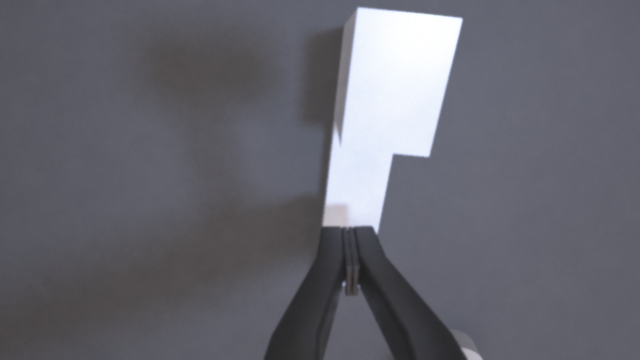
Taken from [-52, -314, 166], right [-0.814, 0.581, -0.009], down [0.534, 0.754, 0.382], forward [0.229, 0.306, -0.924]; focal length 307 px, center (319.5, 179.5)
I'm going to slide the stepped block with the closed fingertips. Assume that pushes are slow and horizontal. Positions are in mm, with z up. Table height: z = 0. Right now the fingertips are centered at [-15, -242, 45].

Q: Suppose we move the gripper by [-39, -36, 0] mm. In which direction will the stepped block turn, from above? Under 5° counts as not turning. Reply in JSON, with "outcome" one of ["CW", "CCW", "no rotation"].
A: {"outcome": "no rotation"}
